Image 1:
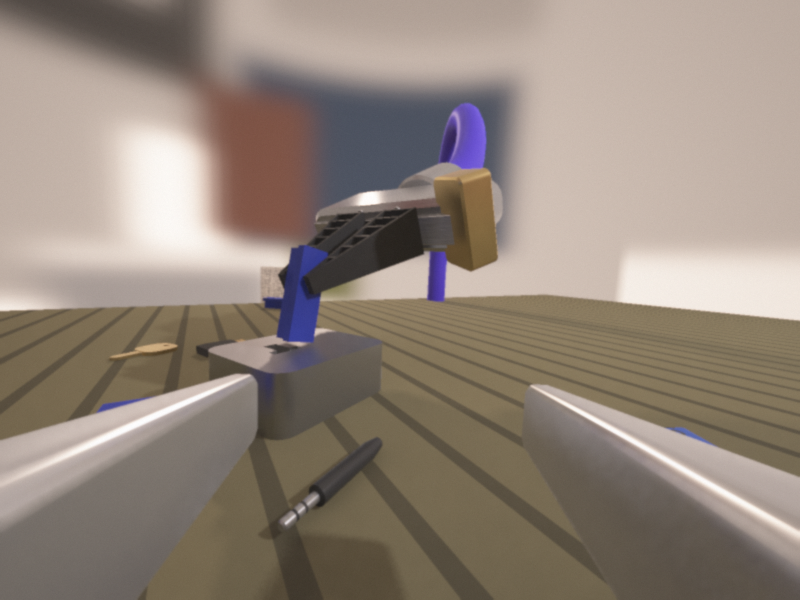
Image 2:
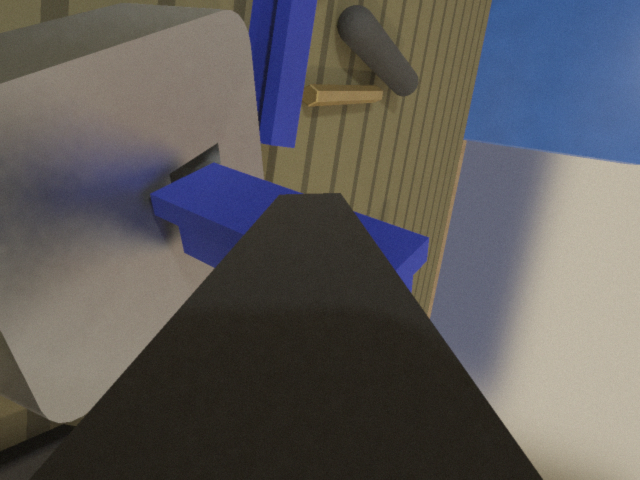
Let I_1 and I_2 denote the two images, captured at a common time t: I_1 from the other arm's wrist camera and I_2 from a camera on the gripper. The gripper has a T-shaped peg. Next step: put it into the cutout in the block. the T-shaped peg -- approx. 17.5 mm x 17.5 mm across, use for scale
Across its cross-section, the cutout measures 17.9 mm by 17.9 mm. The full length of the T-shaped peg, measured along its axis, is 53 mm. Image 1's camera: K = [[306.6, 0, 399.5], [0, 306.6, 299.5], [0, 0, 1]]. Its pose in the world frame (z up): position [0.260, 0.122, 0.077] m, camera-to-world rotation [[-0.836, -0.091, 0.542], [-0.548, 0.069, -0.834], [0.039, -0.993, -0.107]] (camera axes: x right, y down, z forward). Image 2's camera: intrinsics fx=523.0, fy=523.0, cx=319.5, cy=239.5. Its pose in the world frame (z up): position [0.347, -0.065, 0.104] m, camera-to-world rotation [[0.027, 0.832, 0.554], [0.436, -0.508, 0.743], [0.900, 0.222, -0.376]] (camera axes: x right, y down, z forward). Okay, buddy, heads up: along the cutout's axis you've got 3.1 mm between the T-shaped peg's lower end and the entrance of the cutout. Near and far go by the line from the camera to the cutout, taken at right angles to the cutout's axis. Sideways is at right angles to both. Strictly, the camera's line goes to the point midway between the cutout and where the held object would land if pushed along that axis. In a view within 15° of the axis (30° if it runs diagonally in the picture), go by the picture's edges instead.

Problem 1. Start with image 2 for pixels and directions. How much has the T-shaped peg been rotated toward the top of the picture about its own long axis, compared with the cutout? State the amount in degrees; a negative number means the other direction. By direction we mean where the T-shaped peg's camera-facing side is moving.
0.0

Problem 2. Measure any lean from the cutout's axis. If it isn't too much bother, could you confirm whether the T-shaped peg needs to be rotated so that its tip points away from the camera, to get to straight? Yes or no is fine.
No

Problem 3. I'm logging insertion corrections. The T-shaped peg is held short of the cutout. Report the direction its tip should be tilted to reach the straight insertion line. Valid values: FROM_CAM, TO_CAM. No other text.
TO_CAM

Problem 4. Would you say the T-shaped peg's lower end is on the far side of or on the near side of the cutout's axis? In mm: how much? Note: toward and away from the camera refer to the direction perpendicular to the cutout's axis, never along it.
near side, 6 mm

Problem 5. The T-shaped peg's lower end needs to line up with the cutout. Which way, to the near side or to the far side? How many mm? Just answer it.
far side, 6 mm

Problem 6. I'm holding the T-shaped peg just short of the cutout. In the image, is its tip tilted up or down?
Up

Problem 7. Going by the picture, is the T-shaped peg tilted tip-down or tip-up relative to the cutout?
tip-up

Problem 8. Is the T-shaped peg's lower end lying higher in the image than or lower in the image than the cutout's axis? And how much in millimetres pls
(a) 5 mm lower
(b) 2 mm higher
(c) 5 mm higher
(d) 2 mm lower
a

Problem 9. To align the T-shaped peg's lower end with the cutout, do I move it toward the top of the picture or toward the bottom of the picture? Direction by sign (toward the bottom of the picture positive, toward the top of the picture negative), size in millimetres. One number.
-5

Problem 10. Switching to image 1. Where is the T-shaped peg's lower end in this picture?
(291, 339)

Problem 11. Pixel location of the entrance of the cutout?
(279, 347)

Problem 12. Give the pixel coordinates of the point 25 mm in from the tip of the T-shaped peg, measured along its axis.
(298, 296)

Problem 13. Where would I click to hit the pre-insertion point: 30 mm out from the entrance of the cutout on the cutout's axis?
(279, 293)

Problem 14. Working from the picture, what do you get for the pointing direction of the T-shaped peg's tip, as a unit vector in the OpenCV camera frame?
[-0.14, 0.99, -0.06]

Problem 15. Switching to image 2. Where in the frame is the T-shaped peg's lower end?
(190, 212)

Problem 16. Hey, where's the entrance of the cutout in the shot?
(201, 192)

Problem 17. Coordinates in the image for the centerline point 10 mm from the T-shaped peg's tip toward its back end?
(222, 226)

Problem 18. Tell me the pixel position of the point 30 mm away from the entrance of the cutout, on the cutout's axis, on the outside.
(315, 218)

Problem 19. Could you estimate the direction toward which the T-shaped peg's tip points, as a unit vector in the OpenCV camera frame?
[-0.80, -0.32, 0.51]

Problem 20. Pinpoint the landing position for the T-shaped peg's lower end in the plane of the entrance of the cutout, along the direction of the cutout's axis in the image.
(179, 209)

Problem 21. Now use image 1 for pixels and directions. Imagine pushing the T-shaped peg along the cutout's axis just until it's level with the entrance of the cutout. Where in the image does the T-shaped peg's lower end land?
(291, 345)

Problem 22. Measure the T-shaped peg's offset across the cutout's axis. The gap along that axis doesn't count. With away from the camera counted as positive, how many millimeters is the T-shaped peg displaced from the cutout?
5 mm

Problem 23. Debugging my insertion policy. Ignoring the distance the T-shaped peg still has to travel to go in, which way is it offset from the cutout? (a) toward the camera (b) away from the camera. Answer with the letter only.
b
